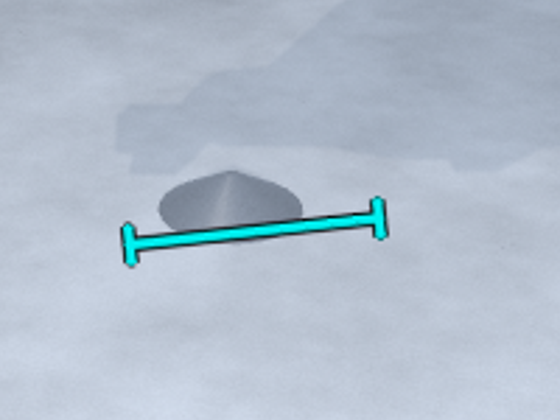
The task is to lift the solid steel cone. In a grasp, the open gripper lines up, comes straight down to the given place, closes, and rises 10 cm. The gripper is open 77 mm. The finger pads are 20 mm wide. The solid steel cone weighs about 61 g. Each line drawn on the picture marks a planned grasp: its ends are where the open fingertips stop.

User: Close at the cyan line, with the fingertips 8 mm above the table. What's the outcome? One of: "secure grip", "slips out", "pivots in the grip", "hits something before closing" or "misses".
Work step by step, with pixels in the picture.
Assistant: Open fingertips: (129, 244) and (379, 218)
Way in: clear.
Between the pads: nothing. They close 6 mm short of it.
Answer: misses
